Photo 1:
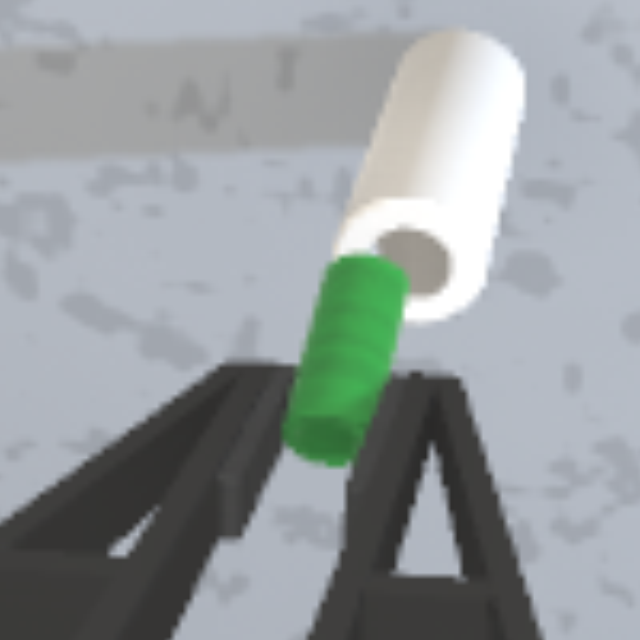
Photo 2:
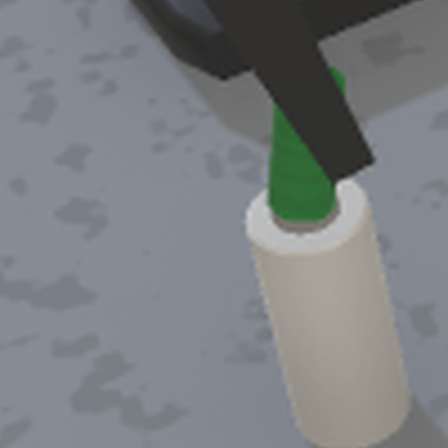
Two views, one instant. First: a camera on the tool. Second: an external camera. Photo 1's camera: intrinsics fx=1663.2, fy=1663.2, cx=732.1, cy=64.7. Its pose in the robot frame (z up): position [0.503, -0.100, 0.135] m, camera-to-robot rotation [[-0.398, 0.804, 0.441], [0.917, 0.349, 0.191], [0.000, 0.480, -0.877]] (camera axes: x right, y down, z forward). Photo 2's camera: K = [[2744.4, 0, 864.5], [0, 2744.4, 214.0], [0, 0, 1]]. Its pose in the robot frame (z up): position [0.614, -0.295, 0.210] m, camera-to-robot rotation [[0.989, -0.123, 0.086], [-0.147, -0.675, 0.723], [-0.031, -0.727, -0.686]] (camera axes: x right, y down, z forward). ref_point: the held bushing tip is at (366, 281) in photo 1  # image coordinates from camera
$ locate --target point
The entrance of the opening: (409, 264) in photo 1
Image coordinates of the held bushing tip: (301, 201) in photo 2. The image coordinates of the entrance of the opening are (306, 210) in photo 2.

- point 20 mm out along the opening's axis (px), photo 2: (269, 52)
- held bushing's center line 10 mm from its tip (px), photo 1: (340, 388)
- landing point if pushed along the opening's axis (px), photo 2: (307, 229)
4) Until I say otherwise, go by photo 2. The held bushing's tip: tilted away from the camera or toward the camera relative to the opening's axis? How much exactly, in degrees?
2° toward
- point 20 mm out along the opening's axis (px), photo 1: (358, 436)
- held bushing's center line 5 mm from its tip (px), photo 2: (304, 160)
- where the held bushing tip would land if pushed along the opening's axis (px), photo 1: (375, 253)
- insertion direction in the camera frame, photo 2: [0.03, 0.73, 0.69]
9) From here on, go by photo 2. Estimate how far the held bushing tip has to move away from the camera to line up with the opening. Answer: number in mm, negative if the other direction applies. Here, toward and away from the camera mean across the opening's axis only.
3
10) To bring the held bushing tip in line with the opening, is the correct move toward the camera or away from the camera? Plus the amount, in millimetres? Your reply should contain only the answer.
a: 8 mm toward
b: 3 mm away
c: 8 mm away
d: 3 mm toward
b
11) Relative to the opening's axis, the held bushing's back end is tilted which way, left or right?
right
